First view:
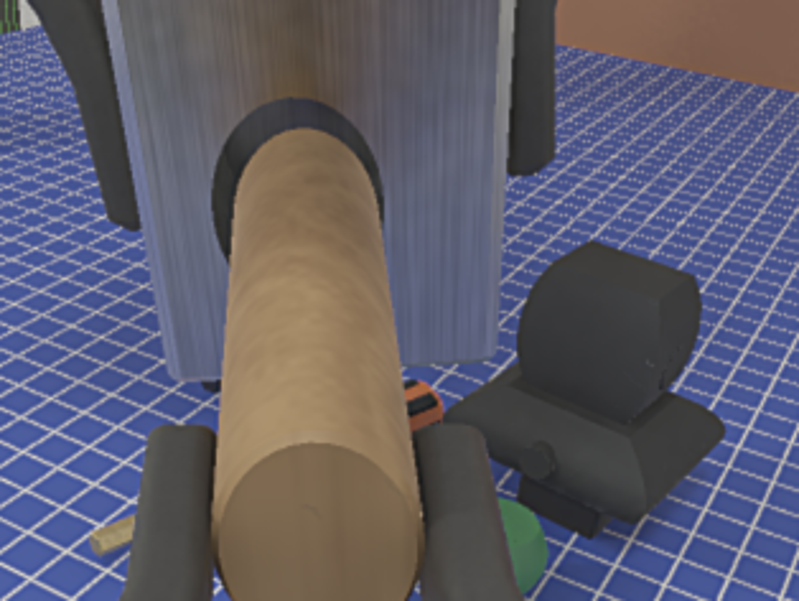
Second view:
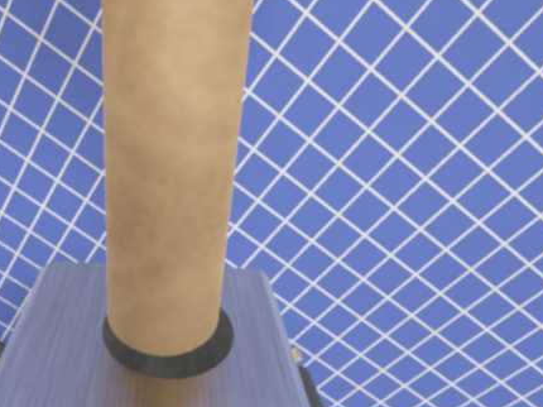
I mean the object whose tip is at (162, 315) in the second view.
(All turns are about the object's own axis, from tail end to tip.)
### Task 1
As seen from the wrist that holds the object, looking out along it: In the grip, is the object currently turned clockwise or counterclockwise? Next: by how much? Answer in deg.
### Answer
5° counterclockwise
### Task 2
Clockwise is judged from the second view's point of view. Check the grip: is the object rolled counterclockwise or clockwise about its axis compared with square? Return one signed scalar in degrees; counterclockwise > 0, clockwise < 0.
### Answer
5
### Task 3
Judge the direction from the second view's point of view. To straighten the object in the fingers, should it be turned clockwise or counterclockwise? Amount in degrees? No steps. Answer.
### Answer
5° clockwise
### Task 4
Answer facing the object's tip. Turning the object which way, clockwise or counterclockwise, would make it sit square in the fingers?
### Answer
Counterclockwise
